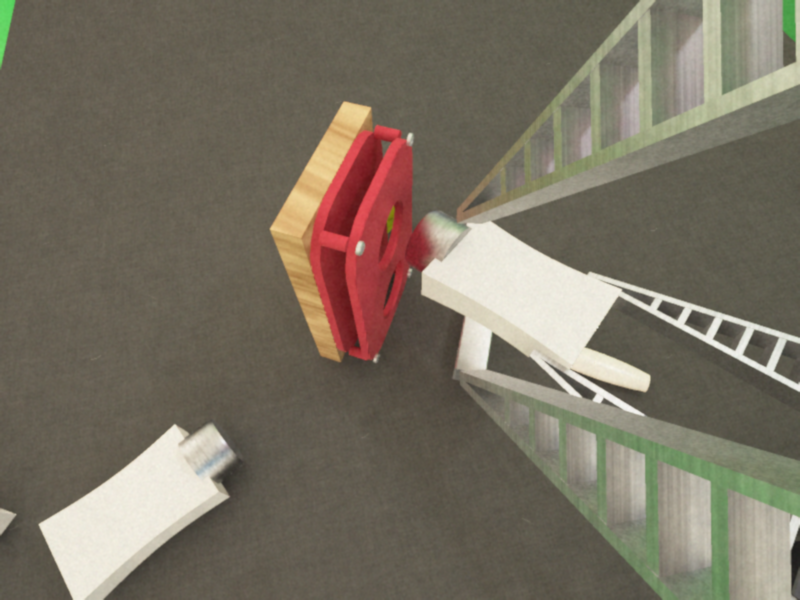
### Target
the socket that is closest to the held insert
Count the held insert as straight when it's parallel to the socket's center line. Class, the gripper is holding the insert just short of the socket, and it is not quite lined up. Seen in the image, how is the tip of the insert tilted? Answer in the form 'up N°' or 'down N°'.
up 14°

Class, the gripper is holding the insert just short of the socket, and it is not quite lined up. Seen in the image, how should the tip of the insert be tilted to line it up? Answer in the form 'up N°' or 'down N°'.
down 14°

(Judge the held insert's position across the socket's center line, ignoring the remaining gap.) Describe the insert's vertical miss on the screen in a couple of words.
Too far up

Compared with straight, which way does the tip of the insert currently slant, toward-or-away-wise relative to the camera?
Away from the camera

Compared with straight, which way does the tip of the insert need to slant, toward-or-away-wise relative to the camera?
Toward the camera

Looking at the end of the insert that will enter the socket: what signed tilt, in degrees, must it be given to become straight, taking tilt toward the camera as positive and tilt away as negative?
13°
